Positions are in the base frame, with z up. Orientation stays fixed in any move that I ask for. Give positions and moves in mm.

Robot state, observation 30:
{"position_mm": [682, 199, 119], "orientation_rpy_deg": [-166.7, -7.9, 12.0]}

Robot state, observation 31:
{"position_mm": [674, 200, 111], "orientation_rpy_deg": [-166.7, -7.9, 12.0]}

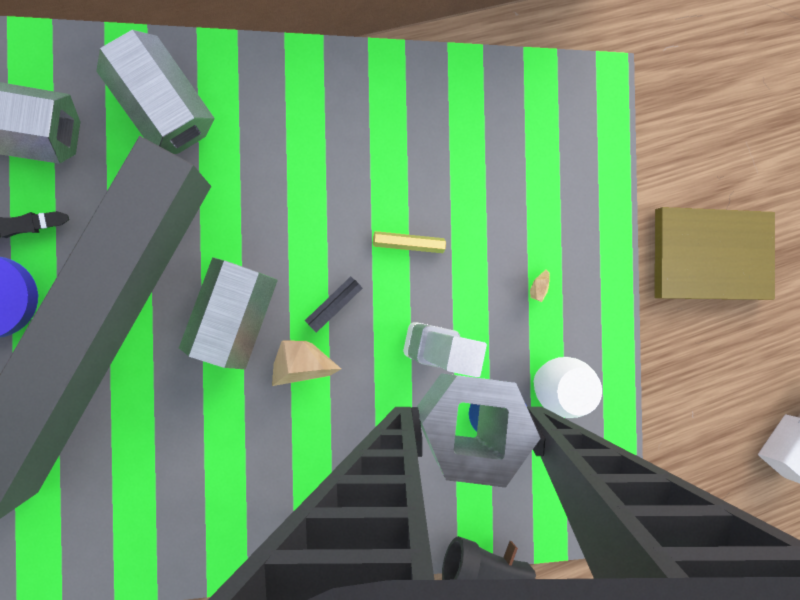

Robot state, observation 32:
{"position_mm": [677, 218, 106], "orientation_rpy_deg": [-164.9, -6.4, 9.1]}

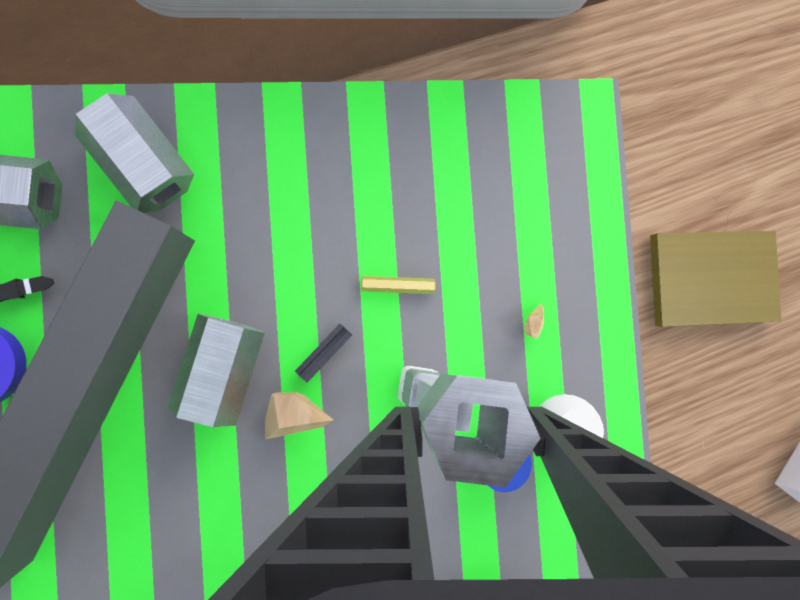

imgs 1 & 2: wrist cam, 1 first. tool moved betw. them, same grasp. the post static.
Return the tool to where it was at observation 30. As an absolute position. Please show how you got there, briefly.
Now at [677, 218, 106]
Move by [5, -19, 13]
x: 677 + 5 = 682
y: 218 - 19 = 199
z: 106 + 13 = 119
=> [682, 199, 119]
